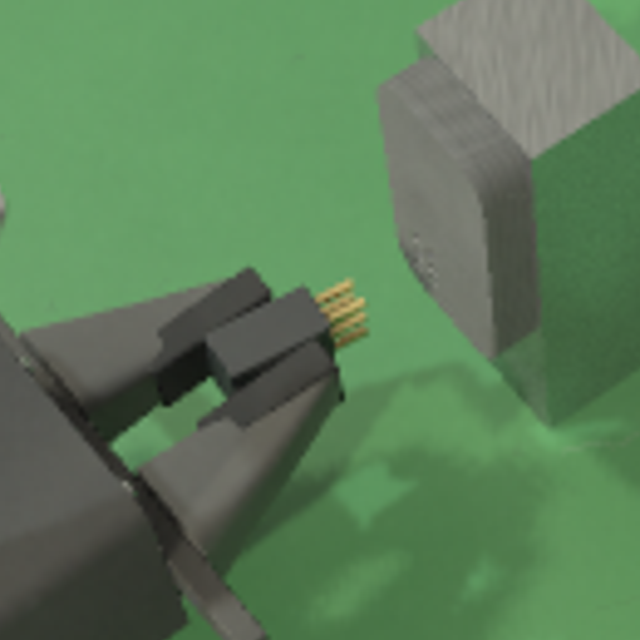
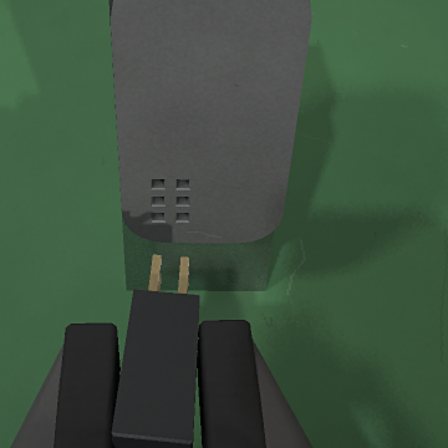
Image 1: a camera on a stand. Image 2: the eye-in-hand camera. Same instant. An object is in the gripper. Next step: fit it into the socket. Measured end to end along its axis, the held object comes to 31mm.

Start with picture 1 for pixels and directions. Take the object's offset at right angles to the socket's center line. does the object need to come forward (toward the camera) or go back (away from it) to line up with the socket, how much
forward, 0.9 mm
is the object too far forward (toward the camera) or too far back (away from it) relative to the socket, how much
too far back, 0.9 mm
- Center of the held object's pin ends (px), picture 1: (359, 307)
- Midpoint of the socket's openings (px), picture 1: (425, 260)
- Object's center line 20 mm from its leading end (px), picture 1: (271, 351)
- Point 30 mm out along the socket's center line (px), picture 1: (302, 340)
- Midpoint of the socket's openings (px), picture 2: (170, 201)
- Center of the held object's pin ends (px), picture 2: (170, 277)
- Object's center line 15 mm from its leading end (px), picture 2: (163, 356)
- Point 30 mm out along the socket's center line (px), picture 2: (170, 346)
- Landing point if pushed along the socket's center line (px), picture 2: (170, 205)
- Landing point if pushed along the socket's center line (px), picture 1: (425, 263)
